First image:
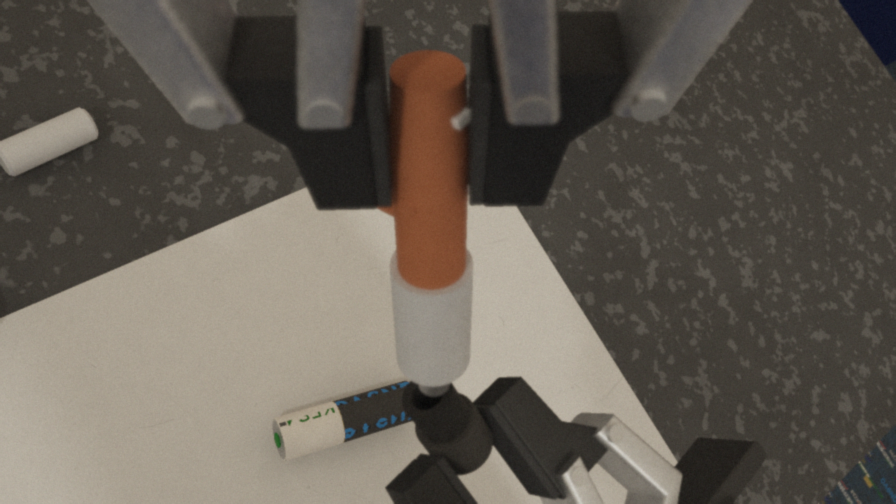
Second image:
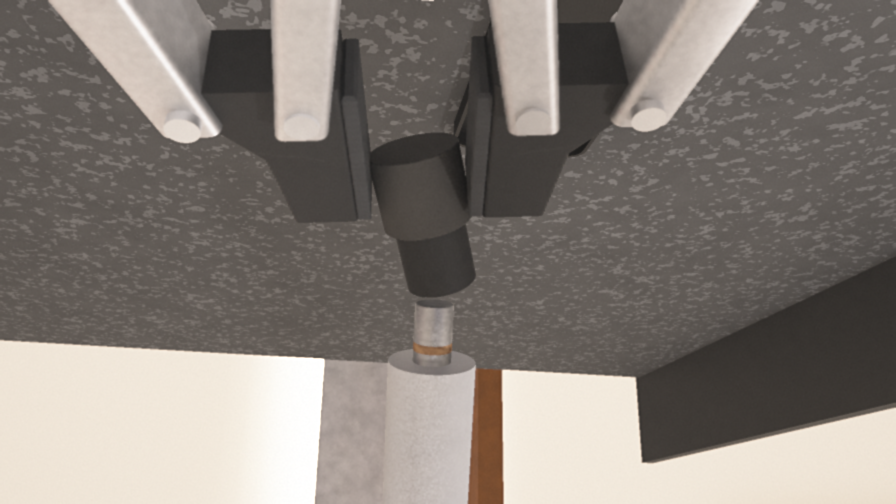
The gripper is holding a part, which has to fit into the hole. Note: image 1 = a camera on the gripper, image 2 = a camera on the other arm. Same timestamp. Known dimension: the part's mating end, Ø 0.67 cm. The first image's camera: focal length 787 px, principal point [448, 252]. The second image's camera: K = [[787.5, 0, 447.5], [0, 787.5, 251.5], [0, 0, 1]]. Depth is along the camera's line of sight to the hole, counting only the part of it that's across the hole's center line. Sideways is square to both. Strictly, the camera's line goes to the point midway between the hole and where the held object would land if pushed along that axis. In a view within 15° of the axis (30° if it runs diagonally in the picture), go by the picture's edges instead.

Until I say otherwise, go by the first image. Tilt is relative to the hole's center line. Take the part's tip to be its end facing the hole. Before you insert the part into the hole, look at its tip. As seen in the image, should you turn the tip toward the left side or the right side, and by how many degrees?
The right side, 18 degrees

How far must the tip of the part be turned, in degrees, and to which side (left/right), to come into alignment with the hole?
18 degrees, right

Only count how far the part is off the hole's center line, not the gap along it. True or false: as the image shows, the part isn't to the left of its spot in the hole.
True
